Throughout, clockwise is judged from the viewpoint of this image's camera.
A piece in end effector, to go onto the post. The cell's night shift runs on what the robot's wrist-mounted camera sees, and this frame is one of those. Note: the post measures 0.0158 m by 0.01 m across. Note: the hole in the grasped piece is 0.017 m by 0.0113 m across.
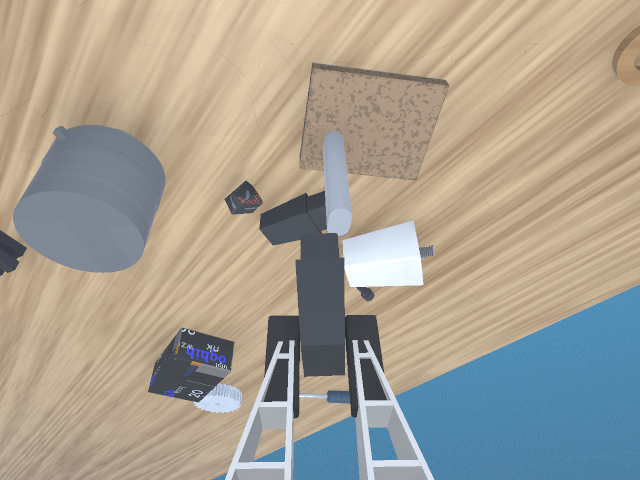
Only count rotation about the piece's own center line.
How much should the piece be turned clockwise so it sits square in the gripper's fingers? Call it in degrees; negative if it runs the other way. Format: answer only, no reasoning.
3

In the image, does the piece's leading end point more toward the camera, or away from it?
Away
